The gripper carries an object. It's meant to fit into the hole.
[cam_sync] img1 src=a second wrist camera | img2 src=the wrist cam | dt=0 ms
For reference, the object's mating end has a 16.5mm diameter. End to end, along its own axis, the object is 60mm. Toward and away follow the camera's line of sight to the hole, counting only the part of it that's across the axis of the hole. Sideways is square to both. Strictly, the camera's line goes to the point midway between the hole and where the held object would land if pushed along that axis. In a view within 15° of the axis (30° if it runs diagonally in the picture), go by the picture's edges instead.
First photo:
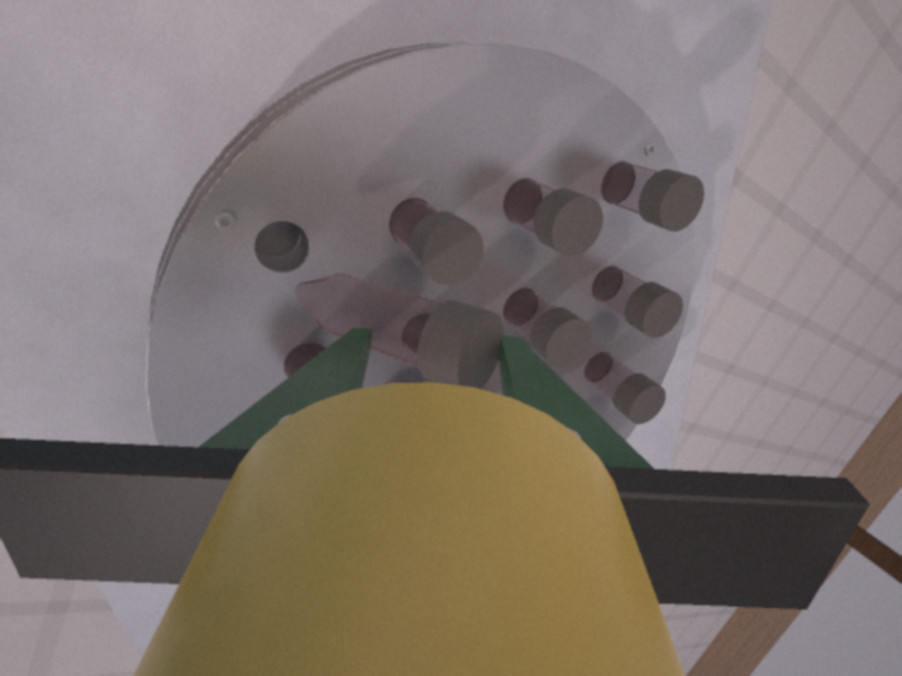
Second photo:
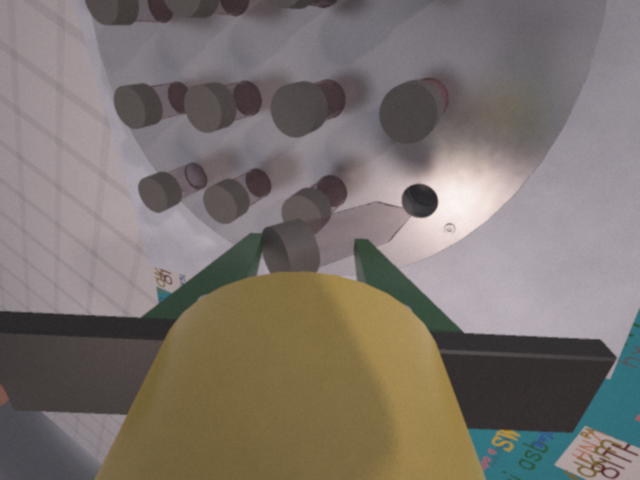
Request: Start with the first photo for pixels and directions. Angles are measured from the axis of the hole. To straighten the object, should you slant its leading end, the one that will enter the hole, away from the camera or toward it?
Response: away
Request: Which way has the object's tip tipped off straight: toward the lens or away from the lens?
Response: Toward the lens, by 11°.
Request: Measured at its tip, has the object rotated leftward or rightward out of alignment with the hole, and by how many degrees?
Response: Leftward, 29°
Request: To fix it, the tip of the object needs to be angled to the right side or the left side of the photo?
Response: It needs to be angled to the right side.
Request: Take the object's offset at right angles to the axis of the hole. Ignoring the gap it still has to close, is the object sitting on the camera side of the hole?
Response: No
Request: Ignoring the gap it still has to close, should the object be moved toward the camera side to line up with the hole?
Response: Yes
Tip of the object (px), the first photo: x=300, y=289
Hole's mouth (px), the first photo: x=282, y=247
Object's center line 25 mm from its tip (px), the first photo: x=366, y=313
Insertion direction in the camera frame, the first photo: [-0.42, -0.44, 0.79]
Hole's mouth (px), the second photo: x=419, y=201
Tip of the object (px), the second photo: x=407, y=213
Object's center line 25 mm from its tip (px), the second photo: x=359, y=229
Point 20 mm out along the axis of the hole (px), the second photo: x=409, y=218
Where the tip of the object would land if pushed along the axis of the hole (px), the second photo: x=420, y=192
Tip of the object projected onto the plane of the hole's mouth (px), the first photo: x=284, y=260
